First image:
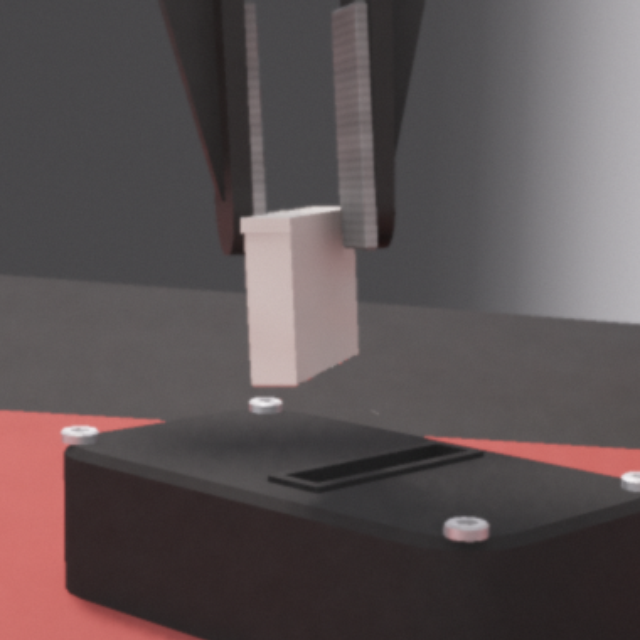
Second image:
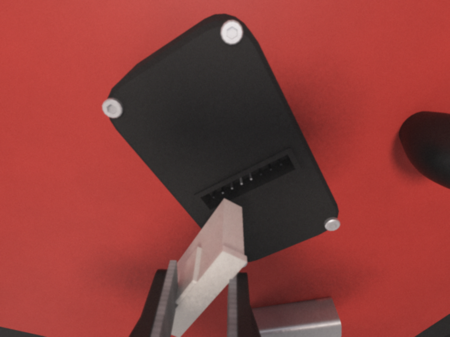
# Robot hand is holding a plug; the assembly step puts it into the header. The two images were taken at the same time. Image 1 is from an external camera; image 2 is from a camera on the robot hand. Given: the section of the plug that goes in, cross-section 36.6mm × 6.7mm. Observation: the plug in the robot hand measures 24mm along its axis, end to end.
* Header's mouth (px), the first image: [380, 462]
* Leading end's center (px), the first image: [308, 369]
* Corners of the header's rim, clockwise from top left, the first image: [283, 475], [436, 443], [469, 450], [317, 483]
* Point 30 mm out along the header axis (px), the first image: [385, 280]
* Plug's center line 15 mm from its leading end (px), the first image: [304, 272]
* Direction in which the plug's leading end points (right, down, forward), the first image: [0.02, 0.98, 0.17]
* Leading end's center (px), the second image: [205, 238]
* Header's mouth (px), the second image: [246, 183]
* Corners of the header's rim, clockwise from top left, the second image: [200, 197], [287, 154], [295, 169], [210, 209]
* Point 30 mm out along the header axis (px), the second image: [255, 242]
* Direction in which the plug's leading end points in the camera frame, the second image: [0.02, -0.48, 0.87]
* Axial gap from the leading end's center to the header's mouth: 18 mm
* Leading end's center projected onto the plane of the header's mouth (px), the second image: [206, 206]
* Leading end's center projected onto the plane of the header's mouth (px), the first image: [306, 480]
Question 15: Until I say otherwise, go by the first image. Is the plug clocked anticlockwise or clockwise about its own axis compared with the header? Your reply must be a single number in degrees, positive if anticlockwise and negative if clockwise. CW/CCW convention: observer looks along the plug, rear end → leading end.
29
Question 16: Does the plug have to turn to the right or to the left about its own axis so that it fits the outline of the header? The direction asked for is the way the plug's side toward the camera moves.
Left
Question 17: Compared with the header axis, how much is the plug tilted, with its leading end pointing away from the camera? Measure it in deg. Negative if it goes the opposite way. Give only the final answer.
-2
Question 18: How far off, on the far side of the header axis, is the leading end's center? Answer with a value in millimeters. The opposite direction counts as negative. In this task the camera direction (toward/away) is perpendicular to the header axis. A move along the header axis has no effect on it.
-15
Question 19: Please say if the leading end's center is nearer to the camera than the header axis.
Yes
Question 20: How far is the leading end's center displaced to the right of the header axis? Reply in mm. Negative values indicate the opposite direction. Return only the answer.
-12
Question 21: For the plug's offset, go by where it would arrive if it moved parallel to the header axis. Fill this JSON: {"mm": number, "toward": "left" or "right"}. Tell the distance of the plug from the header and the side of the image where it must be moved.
{"mm": 12, "toward": "right"}
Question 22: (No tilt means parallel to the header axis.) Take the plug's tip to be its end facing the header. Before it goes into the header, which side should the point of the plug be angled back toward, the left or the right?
It should be angled back toward the left.
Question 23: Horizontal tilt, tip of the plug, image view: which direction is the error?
Right
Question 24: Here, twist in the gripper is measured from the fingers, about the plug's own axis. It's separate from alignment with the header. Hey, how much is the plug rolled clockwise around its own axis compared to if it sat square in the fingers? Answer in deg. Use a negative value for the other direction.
29
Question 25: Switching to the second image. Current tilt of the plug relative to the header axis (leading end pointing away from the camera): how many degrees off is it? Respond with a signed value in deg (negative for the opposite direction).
3
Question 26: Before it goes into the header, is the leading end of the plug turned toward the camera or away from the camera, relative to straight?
away
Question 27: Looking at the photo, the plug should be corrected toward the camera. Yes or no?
Yes
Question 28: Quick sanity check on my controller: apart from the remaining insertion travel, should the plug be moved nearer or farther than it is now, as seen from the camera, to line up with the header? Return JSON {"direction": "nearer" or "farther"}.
{"direction": "nearer"}
